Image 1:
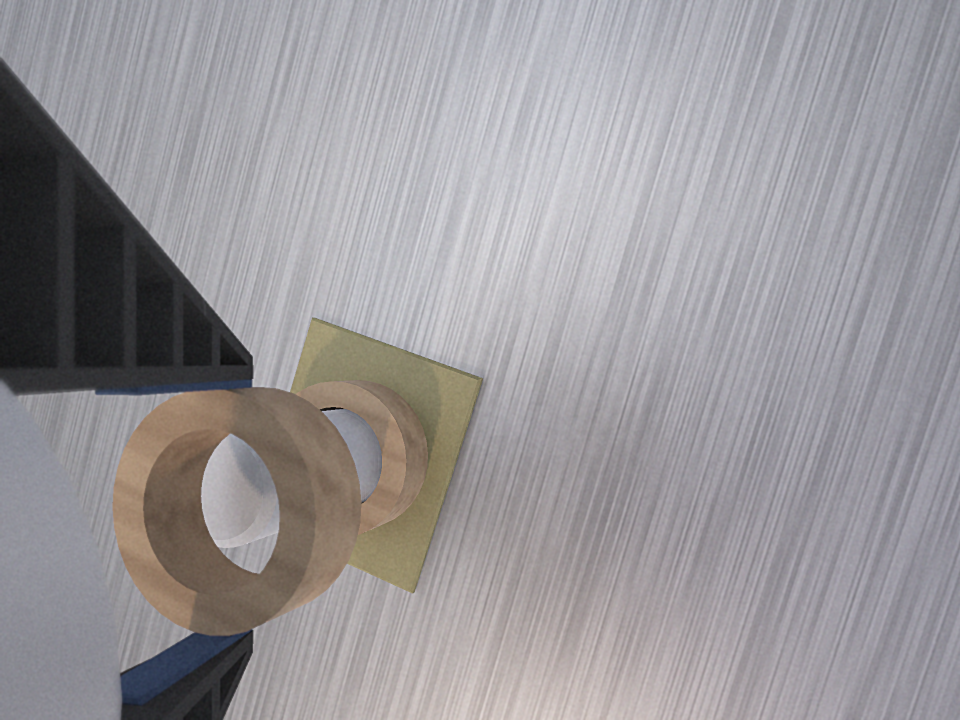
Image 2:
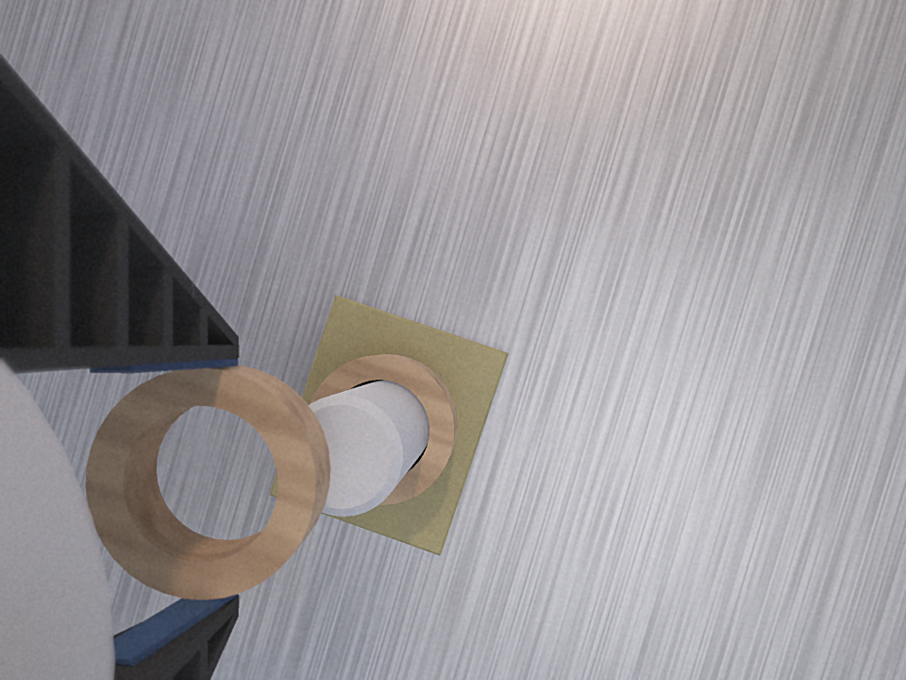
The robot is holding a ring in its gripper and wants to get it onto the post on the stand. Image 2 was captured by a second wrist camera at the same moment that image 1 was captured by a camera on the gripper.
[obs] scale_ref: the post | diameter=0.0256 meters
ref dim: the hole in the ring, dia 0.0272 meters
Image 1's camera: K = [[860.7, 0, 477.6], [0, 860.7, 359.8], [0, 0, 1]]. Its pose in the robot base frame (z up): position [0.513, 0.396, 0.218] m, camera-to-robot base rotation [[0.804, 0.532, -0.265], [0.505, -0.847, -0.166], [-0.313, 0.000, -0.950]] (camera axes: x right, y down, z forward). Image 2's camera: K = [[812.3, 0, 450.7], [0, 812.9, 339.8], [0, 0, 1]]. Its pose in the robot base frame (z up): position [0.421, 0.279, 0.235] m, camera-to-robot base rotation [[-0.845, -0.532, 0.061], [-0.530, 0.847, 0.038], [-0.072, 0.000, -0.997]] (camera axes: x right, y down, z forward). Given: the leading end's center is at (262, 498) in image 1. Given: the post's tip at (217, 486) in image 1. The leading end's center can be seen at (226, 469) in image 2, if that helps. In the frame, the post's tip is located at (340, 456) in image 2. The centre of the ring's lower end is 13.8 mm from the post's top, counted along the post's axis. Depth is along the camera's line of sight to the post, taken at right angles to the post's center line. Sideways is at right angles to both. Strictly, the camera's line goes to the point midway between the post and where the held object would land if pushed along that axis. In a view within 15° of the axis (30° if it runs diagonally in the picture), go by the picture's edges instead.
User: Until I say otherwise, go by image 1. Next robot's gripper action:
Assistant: Tilt the ring's back end 2° closer to the camera, pivoting on its leading end. Shift the ring 4 mm up in the image and 19 mm farther from the camera. Then slide it straight on.
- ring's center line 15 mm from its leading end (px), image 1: (209, 511)
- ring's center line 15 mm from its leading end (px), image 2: (200, 483)
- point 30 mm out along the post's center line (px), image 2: (304, 482)
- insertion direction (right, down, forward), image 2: [0.07, 0.00, 1.00]
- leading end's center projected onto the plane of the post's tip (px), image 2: (249, 458)
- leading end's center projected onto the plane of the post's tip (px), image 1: (301, 488)
